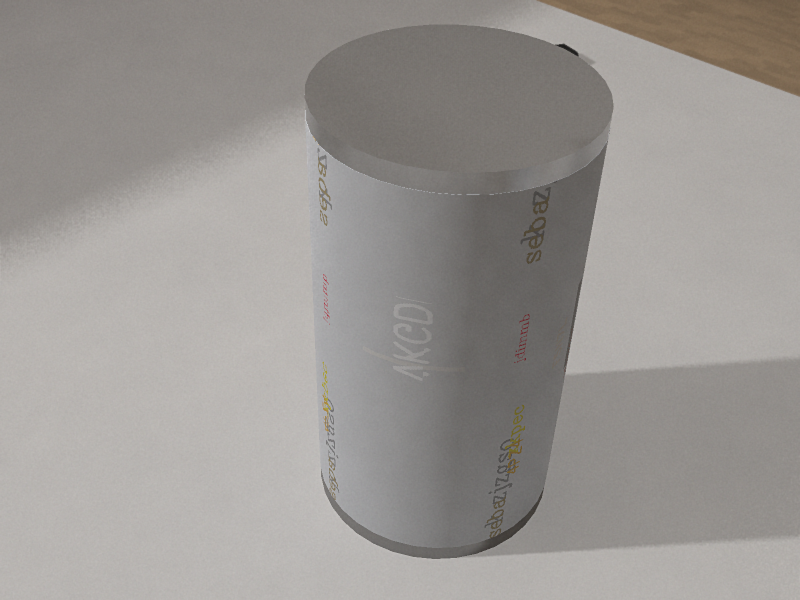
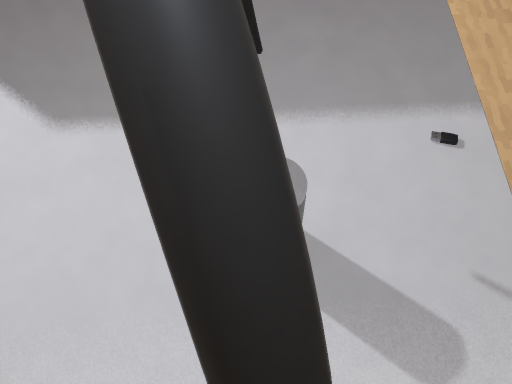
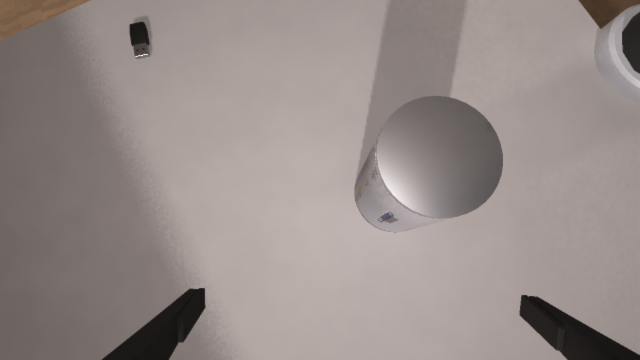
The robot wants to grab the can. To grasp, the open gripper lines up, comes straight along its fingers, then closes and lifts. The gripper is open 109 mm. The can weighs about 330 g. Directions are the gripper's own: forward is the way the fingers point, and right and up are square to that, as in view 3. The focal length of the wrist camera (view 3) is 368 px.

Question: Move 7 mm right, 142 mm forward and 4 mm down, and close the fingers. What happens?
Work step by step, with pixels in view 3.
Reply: Open fingertips: [276, 212] and [424, 216]
Their height above the table: 38 mm
Way in: a finger hits the can at [437, 220].
Answer: A finger hits the can on the way in.
